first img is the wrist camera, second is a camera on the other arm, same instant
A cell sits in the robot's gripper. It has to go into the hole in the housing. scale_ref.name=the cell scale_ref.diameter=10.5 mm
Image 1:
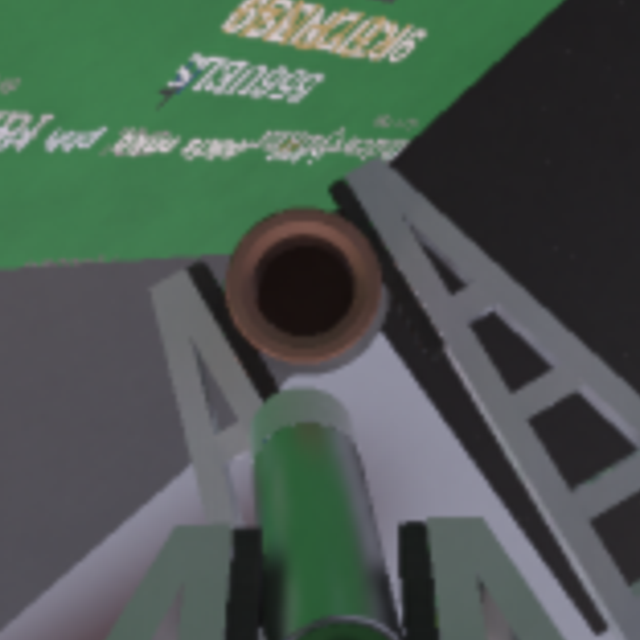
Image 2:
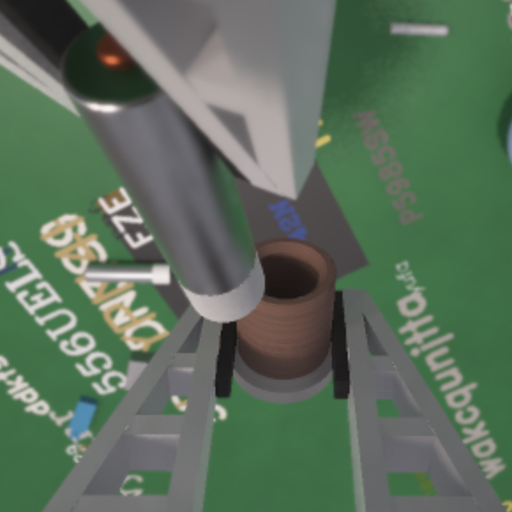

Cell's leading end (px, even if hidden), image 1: x=301, y=434
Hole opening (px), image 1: x=303, y=284
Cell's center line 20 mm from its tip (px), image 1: x=315, y=527
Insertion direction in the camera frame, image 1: [-0.06, 0.02, 1.00]
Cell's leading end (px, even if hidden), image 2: x=227, y=287
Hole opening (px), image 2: x=285, y=269
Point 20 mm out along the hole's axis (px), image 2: x=288, y=167
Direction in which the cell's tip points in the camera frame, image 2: [0.06, 0.52, 0.85]
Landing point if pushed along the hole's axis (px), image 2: x=229, y=330
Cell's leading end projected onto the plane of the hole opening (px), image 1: x=302, y=430

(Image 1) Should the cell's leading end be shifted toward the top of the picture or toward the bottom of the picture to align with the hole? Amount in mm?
15.4 mm up

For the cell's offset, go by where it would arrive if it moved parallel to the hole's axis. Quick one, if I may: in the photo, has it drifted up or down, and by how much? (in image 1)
Down, 15.4 mm

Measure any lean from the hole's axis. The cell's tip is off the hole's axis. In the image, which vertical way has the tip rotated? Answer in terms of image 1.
Up

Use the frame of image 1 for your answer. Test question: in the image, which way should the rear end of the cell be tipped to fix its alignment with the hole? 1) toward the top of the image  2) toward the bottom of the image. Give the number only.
1

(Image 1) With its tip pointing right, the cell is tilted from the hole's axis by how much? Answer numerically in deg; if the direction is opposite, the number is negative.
-5
